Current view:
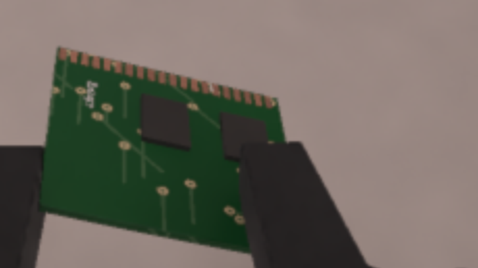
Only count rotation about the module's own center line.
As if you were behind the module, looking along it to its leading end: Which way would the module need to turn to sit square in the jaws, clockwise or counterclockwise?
Counterclockwise
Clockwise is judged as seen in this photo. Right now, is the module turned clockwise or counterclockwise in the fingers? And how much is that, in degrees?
Clockwise, 17°
